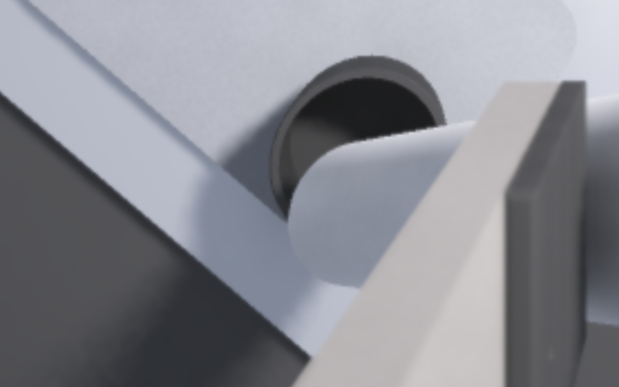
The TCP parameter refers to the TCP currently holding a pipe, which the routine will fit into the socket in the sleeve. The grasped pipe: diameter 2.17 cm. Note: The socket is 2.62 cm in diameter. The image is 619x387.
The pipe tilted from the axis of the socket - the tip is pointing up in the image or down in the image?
down
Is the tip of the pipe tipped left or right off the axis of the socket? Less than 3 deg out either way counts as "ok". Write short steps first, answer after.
Tip at [357, 212]
50 mm back along its center line: [478, 209]
If it were straight, that would be at [342, 308]
The difference has a component of 132.7 px right
At about 8.39 px/mm, that's 132.7 / 8.39 = 15.8 mm
Its rear end leans asin(15.8 / 50) = 18° that way, so its tip points left
=> left
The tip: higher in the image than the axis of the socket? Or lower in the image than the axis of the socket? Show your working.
Tip at [357, 212], socket at [361, 157]
Gap along the axis ≈ 6.7 mm
Pushed straight in, it lands at [359, 203]
Its miss has a component of 46.4 px down in the image
Scale that way ≈ 6.22 px/mm
Offset = 46.4 / 6.22 = 7.5 mm
=> lower
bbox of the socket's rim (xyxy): [279, 77, 440, 238]
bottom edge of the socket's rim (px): [357, 238]
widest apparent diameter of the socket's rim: 170 px
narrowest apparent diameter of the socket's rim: 152 px
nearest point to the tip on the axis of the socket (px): [359, 164]
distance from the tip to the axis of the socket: 7.5 mm
